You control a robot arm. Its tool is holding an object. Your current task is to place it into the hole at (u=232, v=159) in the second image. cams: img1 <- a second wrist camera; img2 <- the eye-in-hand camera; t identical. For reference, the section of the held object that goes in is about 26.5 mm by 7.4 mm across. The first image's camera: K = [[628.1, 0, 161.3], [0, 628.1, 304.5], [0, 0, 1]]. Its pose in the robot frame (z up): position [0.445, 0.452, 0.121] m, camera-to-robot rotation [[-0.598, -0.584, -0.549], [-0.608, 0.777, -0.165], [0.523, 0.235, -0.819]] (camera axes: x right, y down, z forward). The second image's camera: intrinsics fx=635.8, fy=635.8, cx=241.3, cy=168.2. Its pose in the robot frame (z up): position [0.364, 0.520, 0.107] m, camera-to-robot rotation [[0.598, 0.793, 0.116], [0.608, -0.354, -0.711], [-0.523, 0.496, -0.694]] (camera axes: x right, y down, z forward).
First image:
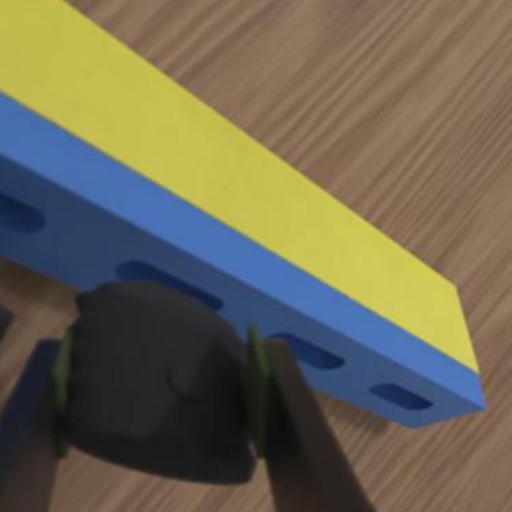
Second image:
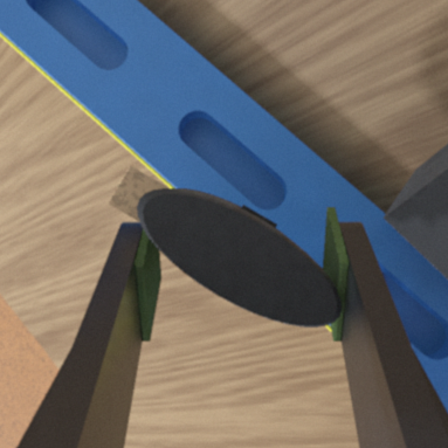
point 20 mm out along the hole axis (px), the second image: (230, 141)
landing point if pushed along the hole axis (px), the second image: (237, 242)
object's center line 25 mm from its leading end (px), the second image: (239, 256)
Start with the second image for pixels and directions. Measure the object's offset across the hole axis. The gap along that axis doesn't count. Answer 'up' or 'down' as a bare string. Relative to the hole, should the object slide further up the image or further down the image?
up
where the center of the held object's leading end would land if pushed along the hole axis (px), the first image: (167, 240)
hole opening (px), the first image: (171, 289)
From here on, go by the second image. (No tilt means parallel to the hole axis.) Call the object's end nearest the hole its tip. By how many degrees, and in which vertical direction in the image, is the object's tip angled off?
7° up
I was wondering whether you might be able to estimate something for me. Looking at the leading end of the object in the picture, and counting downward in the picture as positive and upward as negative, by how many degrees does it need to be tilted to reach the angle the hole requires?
+7°
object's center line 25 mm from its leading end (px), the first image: (164, 429)
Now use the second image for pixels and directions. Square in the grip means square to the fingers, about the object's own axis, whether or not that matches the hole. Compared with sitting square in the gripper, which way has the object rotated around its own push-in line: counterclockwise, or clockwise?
It has rotated clockwise, by 30 degrees.
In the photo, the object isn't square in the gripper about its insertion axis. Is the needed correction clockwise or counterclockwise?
Counterclockwise
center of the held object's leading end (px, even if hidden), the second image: (236, 241)
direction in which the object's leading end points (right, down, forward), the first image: [0.03, -0.80, 0.60]
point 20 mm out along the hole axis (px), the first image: (172, 381)
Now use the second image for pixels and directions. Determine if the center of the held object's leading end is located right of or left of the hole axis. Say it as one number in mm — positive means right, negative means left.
1.0
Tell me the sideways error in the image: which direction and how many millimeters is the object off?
Right, 1.0 mm
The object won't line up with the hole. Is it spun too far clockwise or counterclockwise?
It's spun 11° too far counterclockwise.
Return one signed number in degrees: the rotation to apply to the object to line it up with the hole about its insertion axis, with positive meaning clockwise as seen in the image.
11
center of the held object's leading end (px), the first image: (167, 294)
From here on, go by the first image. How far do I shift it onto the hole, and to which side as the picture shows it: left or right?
0.7 mm to the right
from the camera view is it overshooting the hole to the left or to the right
to the left
